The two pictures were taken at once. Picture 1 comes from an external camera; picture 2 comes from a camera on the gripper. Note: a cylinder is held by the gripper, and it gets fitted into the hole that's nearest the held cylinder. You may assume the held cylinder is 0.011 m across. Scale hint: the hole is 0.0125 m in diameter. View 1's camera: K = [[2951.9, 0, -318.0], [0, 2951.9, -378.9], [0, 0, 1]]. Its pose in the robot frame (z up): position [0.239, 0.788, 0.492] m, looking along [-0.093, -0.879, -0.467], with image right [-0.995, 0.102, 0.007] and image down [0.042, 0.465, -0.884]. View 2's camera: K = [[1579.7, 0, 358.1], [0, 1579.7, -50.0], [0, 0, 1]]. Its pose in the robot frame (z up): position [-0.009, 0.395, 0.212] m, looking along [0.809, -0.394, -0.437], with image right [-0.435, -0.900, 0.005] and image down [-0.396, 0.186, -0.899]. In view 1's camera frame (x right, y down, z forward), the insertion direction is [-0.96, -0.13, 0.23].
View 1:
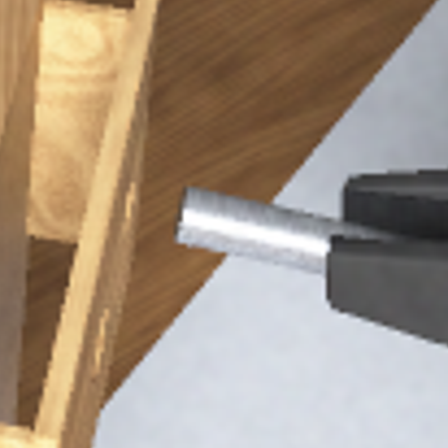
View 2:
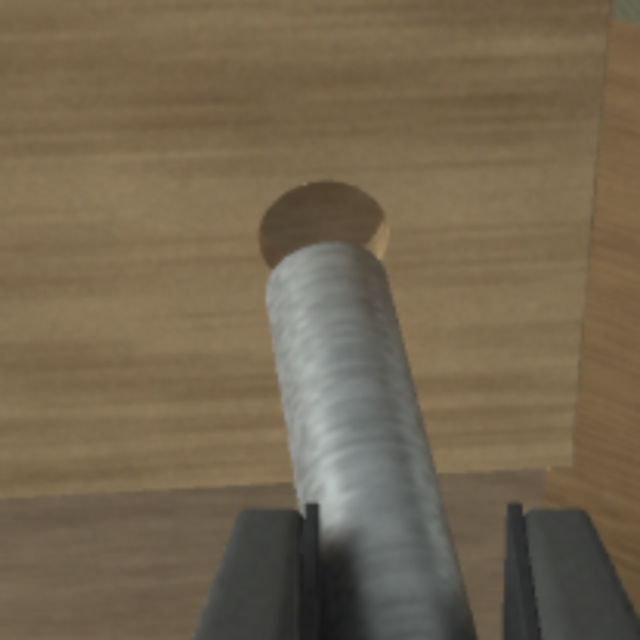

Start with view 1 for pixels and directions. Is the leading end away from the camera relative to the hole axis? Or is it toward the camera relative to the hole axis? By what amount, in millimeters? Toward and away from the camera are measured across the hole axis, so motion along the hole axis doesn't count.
toward, 1.3 mm
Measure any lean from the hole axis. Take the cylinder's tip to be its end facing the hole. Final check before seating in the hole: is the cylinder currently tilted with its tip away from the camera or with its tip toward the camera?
It is tilted with its tip 9° toward the camera.
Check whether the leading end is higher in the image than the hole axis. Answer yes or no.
yes
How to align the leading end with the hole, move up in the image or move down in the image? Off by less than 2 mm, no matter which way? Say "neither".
neither
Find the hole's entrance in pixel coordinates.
[128, 210]
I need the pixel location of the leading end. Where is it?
[180, 213]
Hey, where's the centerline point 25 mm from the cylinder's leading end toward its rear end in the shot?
[308, 242]
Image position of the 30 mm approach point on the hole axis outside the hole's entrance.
[284, 237]
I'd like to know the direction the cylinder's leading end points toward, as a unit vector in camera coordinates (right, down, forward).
[-0.97, -0.21, 0.09]
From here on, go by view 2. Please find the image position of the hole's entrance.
[323, 236]
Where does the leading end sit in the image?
[326, 287]
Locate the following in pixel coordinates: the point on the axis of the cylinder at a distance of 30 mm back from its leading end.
[386, 581]
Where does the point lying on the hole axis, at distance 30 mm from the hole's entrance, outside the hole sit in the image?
[348, 465]
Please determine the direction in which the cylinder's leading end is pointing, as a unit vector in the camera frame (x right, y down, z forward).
[-0.16, -0.55, 0.82]
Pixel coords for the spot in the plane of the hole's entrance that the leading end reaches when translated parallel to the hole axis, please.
[319, 221]
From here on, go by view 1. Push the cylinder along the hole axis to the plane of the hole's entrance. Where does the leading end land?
[129, 204]
